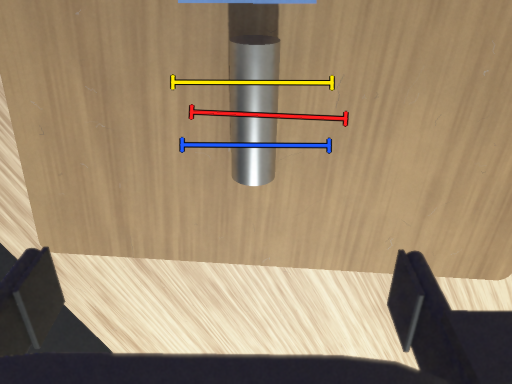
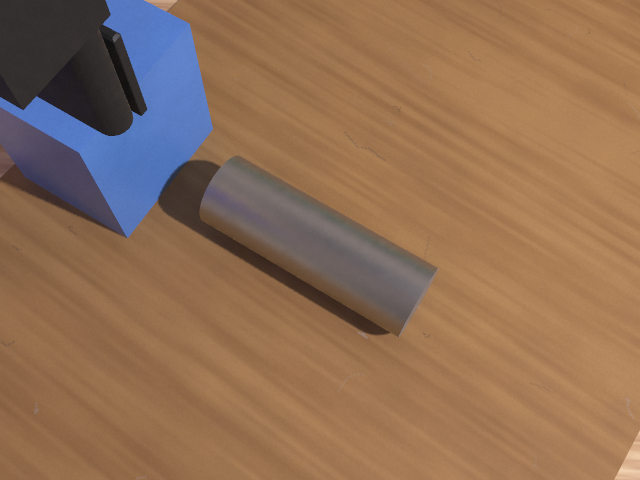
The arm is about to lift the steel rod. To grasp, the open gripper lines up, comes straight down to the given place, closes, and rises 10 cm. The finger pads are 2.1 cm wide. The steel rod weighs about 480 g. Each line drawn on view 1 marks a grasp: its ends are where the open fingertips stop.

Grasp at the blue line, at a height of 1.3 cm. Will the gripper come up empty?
No
